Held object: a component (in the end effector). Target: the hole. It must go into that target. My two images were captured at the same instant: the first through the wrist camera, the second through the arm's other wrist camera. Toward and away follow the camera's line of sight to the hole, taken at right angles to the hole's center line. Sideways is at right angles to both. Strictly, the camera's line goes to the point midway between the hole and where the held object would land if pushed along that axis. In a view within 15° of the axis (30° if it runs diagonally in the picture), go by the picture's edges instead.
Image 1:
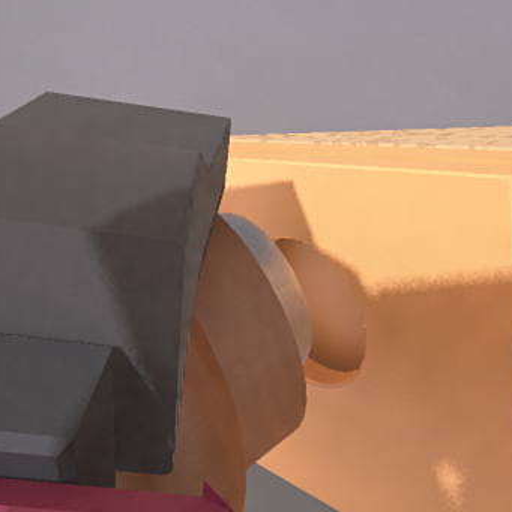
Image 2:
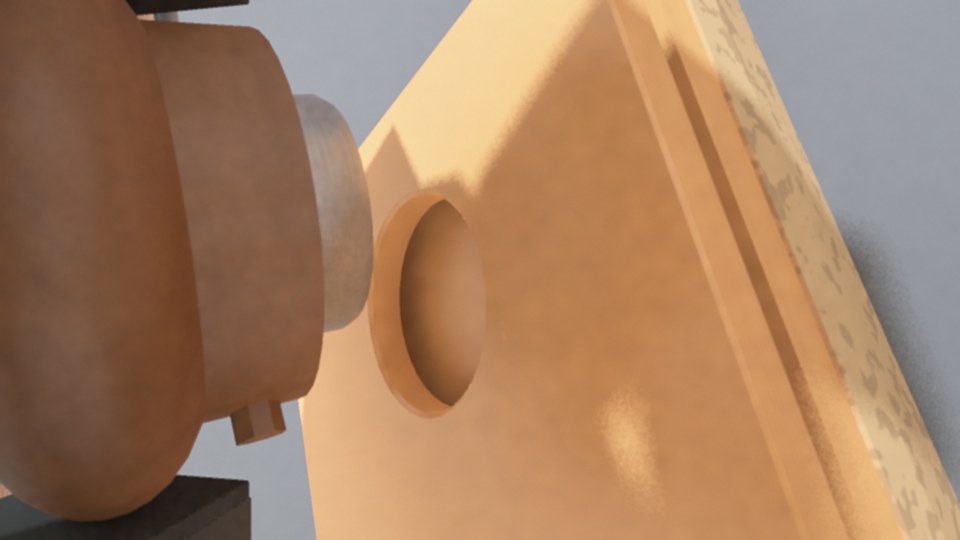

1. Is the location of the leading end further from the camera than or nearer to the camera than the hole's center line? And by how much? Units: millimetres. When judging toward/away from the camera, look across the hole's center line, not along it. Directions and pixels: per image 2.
1.1 mm further

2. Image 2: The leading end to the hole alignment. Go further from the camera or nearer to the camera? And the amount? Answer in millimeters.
1.1 mm nearer
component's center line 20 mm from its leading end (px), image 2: (158,230)

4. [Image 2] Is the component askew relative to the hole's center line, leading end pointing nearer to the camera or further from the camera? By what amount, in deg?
4.7° nearer

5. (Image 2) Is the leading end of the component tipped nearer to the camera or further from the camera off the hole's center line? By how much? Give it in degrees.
4.7° nearer
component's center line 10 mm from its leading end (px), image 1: (207,317)
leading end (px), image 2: (330,214)

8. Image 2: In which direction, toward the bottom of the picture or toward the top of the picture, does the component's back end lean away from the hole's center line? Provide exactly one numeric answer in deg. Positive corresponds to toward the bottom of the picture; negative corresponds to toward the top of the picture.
8.3
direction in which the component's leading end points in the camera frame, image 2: [0.84, -0.14, 0.52]
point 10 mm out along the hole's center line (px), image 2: (352,305)
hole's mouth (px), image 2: (417,302)
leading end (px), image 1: (256,289)
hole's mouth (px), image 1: (300,313)
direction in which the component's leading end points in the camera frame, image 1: [0.73, -0.36, 0.58]
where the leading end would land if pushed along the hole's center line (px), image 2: (414,218)
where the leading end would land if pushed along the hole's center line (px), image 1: (306,262)
